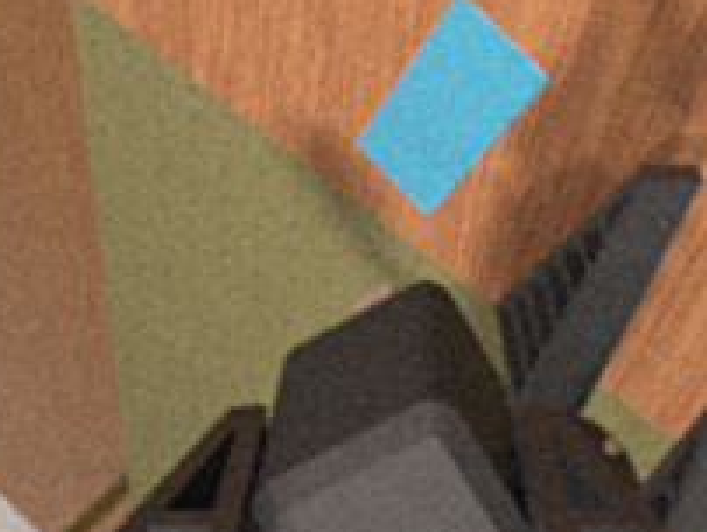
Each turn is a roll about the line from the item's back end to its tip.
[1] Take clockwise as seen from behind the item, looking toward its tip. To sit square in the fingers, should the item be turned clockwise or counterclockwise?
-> Clockwise

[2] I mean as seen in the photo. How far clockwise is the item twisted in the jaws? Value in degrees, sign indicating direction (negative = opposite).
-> -29.8

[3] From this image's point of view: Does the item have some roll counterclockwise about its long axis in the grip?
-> Yes

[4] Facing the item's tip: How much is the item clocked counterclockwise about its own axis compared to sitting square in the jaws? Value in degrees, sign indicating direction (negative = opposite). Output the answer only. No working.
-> -29.8
